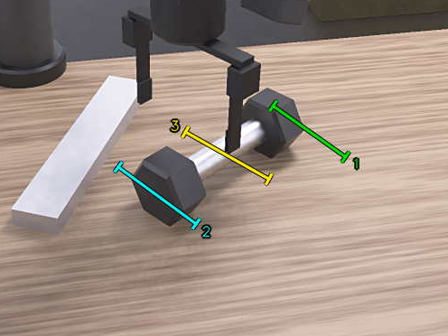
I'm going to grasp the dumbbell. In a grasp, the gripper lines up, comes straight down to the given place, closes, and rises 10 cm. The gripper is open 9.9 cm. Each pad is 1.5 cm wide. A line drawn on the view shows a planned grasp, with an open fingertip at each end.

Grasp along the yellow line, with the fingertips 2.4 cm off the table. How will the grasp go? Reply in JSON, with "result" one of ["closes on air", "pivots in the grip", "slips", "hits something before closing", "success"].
{"result": "success"}
